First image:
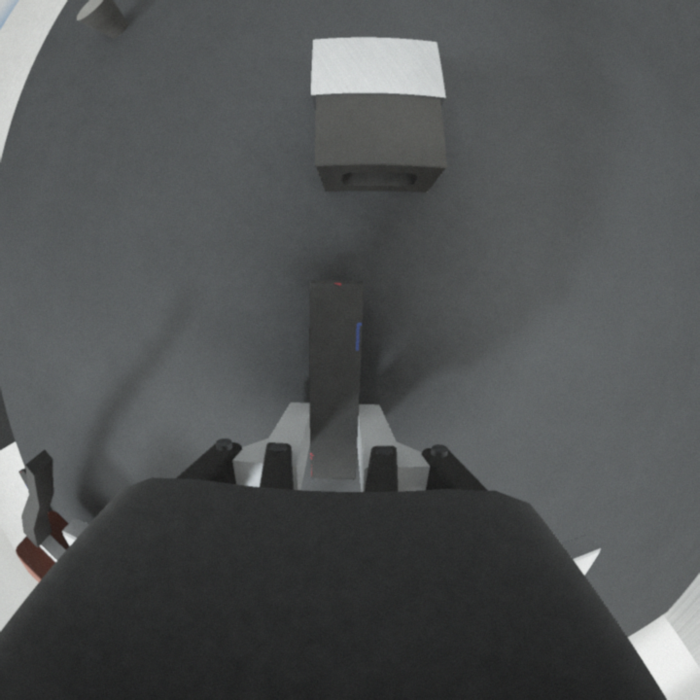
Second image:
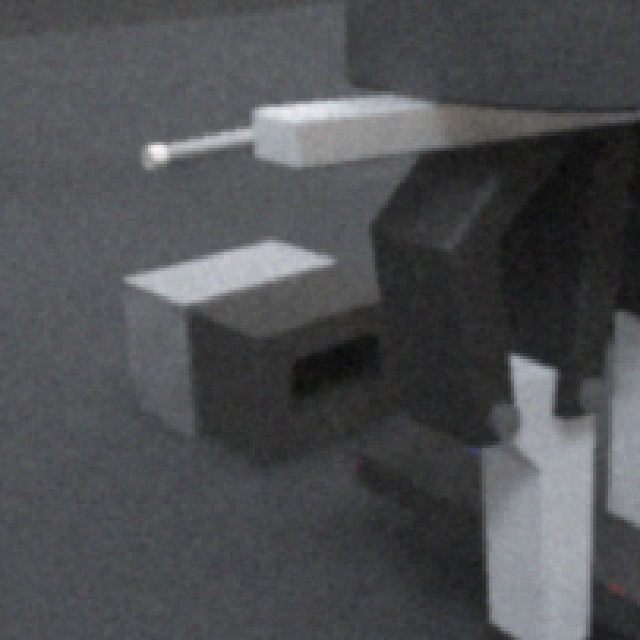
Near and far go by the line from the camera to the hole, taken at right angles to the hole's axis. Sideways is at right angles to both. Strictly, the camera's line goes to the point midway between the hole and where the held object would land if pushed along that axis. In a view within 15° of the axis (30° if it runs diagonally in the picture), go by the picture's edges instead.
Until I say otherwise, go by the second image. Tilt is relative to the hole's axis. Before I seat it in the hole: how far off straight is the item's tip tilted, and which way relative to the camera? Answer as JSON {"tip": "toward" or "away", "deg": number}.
{"tip": "away", "deg": 2.1}
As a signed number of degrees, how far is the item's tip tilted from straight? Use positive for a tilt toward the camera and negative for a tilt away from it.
-2.1°
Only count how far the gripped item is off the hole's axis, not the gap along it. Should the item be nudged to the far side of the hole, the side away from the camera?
Yes
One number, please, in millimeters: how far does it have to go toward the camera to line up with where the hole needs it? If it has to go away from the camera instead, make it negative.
-10.8 mm
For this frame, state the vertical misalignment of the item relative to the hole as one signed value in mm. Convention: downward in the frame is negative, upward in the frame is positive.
-9.3 mm
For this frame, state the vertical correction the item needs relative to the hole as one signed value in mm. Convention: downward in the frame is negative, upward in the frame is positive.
+9.3 mm
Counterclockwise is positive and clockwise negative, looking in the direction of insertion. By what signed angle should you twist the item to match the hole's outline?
+2.7°
